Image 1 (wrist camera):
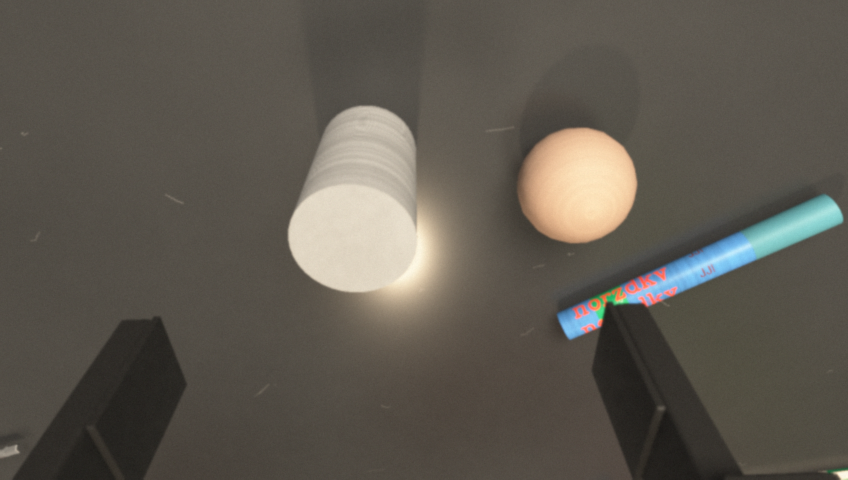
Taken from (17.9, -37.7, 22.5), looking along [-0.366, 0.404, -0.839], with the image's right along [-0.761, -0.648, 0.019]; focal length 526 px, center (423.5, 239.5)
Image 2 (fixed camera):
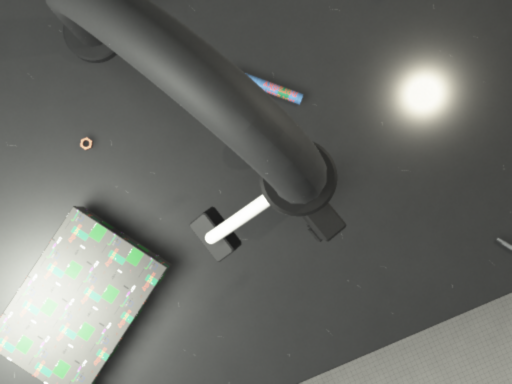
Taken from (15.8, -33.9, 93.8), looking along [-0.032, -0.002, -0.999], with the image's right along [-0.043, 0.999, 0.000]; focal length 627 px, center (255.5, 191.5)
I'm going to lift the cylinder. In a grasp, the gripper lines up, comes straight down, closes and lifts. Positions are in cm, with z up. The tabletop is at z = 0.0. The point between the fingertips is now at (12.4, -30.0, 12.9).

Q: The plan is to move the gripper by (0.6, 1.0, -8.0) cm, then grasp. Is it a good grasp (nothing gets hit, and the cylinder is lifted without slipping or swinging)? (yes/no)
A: yes

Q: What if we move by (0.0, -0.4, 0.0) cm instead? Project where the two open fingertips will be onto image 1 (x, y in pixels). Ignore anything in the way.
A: (183, 341) and (611, 326)

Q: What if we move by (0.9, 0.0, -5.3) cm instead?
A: (209, 221) and (531, 210)
